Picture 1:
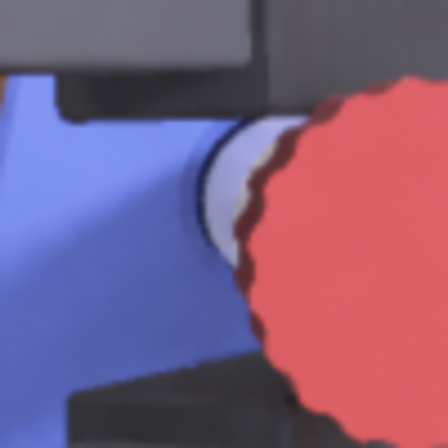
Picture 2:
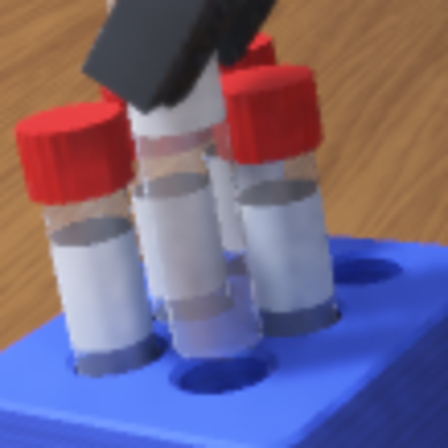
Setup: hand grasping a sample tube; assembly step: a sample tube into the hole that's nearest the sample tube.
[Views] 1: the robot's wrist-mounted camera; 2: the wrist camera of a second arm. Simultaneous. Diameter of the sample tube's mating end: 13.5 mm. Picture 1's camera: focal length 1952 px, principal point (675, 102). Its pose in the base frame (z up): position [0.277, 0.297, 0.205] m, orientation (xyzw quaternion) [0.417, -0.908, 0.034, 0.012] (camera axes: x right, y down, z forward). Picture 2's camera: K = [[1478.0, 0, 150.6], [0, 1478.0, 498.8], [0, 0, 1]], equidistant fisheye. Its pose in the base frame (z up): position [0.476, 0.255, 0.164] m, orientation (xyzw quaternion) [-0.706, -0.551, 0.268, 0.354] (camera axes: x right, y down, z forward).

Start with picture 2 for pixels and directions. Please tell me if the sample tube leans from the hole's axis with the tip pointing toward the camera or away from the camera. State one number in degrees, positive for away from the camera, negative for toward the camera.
0
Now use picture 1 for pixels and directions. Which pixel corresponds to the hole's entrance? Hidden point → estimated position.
(286, 197)
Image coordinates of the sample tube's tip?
(290, 200)
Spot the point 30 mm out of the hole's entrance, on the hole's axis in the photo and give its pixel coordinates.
(325, 214)
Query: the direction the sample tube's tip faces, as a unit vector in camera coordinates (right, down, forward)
[-0.28, 0.01, 0.96]
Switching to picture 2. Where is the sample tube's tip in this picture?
(219, 345)
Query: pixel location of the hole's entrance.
(223, 369)
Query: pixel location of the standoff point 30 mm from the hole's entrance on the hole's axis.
(190, 184)
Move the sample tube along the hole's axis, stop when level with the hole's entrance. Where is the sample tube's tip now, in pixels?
(223, 369)
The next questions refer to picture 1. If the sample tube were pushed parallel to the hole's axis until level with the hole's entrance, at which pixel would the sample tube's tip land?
(286, 198)
